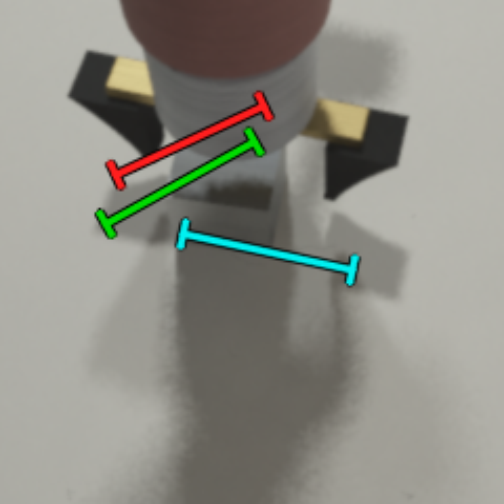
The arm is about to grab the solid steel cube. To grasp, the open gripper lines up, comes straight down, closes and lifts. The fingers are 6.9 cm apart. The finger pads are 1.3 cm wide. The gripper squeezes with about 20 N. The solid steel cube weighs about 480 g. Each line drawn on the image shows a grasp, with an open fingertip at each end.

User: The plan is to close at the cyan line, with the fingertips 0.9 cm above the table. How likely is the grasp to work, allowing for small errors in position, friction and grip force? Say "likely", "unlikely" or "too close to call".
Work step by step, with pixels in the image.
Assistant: Open fingertips: [183, 233] and [352, 270]
Way in: a finger hits the solid steel cube at [175, 198].
Answer: unlikely
